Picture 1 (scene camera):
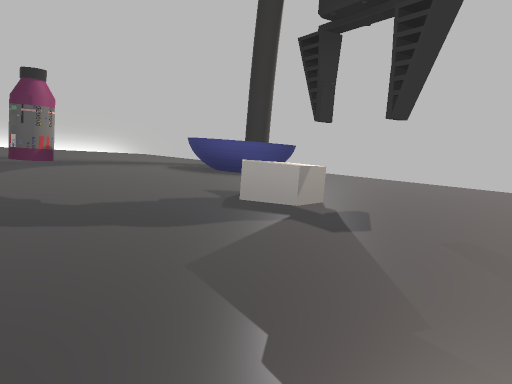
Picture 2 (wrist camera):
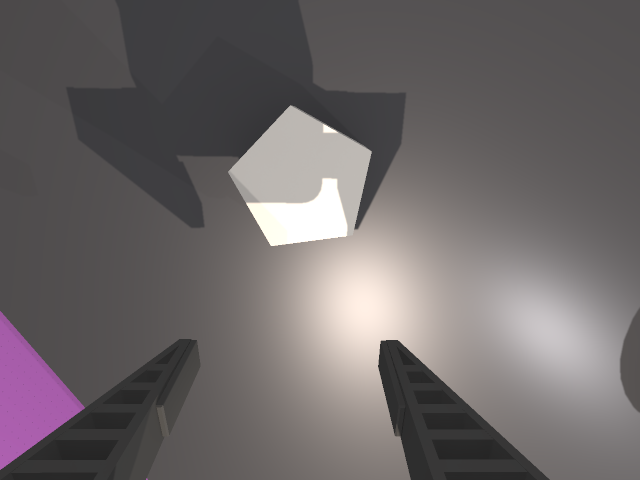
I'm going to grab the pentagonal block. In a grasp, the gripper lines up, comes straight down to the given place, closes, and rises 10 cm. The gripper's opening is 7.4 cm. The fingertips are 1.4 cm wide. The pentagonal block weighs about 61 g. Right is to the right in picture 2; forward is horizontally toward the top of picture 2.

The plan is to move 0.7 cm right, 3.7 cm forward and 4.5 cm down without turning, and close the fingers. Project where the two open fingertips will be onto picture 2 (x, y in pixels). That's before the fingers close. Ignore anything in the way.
[233, 229] and [382, 231]

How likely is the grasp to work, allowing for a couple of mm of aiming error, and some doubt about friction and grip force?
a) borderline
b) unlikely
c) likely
c
